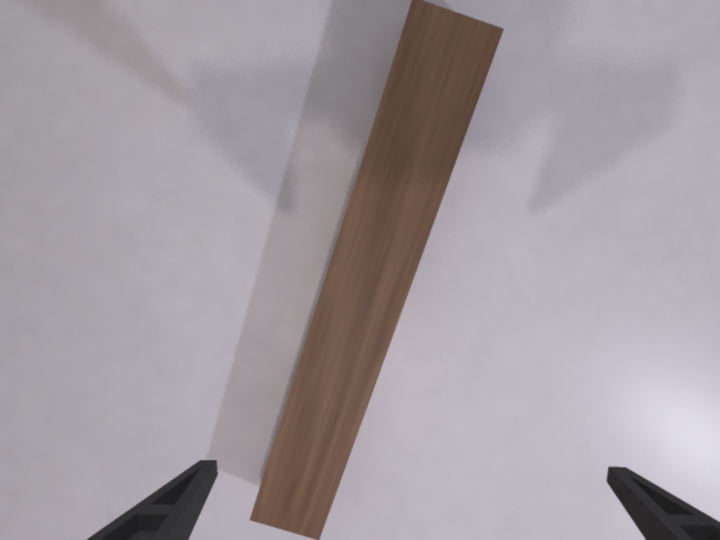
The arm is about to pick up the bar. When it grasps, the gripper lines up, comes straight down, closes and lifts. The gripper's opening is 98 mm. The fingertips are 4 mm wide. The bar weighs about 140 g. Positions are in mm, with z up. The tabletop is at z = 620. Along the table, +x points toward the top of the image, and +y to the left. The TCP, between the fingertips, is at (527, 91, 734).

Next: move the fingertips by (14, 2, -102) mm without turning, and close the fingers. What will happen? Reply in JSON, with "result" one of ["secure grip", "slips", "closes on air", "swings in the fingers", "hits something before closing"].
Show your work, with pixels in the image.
Open fingertips: (286, 300) and (488, 301)
Their height above the table: 12 mm
Way in: clear.
The fingers overlap it by 12 mm from their tips.
Width at the pads: 41 mm
Once gripped, the pads press on it about 15° from head-on.
Weight: about 140 g
Center of mass: (359, 300), 1 mm horizontally from the middle of where it's gripped
The pads can hold that.
Answer: {"result": "secure grip"}
